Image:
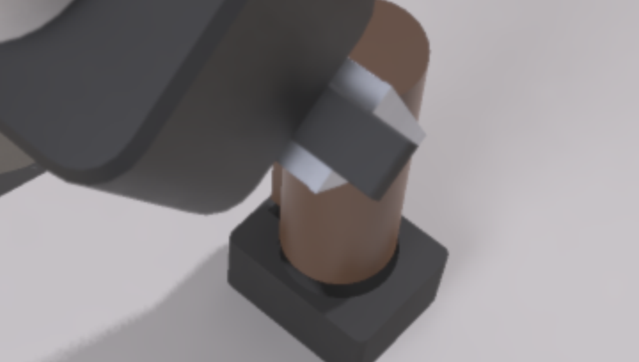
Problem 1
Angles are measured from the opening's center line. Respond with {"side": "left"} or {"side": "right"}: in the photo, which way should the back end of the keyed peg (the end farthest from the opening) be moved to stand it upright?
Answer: {"side": "right"}
